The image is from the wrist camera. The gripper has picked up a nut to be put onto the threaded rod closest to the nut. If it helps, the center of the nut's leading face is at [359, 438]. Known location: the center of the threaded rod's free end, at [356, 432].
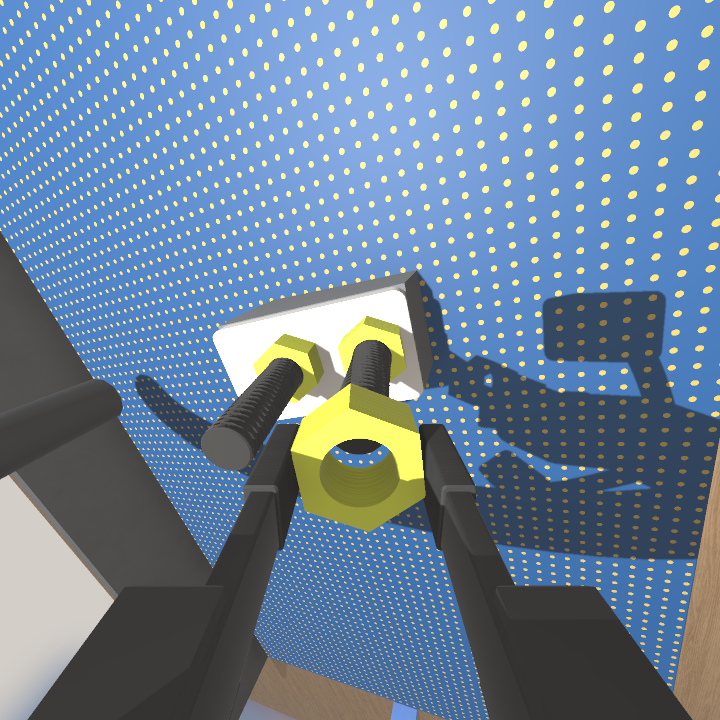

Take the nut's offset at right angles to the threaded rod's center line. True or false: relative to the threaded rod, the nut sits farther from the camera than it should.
False
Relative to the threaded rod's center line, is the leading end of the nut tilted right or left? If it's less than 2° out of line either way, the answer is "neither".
left
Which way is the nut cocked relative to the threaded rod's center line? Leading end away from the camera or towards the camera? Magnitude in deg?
away, 7°
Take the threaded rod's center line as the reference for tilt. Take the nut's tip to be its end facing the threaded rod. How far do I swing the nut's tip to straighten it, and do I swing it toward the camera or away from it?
7°, toward the camera
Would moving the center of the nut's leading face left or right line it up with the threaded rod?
left
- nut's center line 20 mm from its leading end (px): [359, 473]
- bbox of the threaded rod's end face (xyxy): [329, 408, 384, 454]
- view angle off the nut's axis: 31°
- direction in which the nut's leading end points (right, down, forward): [0.00, -0.29, 0.96]
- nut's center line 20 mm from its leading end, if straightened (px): [352, 479]
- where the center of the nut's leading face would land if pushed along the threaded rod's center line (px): [361, 427]
